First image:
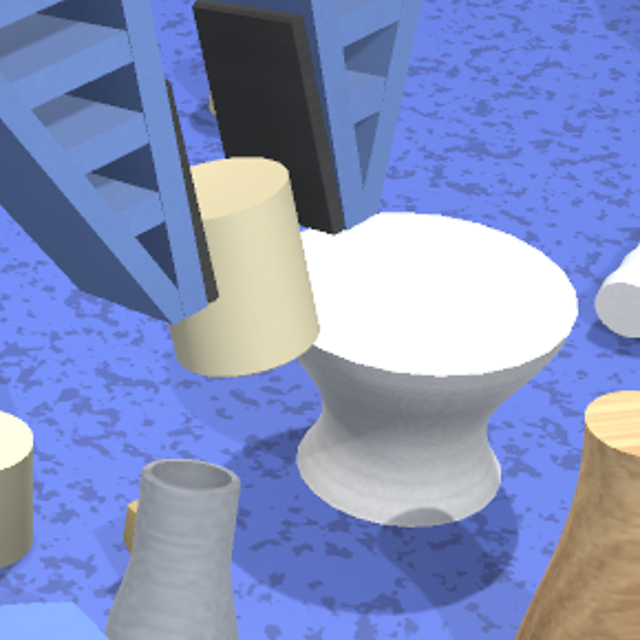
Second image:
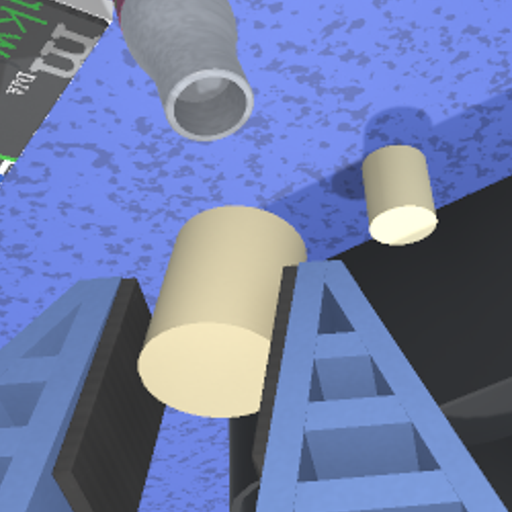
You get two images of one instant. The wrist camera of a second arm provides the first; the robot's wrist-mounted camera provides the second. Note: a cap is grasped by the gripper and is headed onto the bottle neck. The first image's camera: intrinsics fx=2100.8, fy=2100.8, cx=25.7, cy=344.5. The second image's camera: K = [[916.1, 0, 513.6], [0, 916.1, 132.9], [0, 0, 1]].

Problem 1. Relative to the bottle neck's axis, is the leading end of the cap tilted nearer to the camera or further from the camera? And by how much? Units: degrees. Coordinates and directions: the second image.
4° further
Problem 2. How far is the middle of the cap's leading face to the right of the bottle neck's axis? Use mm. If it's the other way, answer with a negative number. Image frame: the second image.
-2.8
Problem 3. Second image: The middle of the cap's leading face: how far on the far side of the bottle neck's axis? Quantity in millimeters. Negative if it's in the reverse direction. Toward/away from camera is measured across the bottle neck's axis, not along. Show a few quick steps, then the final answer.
The second image: leading end at (241, 252), bottle neck at (210, 106)
The first image: leading end at (248, 342), bottle neck at (191, 474)
Let g be the gap along the axis, d the offset away from the second image's camera, and s the offset to the right in the second image
s ≈ -2.8 mm
In the second image it looks 19.8 mm out along the axis: 0.58 g + 0.81 d + 0.01 s = 19.8
In the first image it looks 16.3 mm out along the axis: 0.95 g - 0.23 d + 0.22 s = 16.3
Solving: g = 20.2 mm, d = 10.0 mm
=> 10.0
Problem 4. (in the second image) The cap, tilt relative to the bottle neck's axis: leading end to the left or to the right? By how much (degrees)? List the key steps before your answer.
Leading end at (241, 252)
20 mm back along its center line: (215, 371)
If it were straight, that would be at (280, 361)
The difference has a component of 64.8 px to the left
At about 8.94 px/mm, that's 64.8 / 8.94 = 7.2 mm
Its tail end leans asin(7.2 / 20) = 21° that way, so its leading end points to the right
=> 21° right
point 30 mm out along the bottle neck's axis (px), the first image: (219, 242)
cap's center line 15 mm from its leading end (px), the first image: (222, 229)
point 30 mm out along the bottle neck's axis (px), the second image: (262, 241)
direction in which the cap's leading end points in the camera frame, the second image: [-0.08, -0.60, 0.80]
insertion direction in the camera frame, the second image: [-0.44, -0.57, 0.70]
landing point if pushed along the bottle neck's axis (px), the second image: (210, 163)
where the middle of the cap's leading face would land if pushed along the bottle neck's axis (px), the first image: (227, 503)
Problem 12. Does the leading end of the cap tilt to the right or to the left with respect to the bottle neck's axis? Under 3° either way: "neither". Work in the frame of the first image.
right
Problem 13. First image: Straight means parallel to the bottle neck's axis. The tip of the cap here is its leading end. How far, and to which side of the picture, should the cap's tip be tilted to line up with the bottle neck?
18° to the left
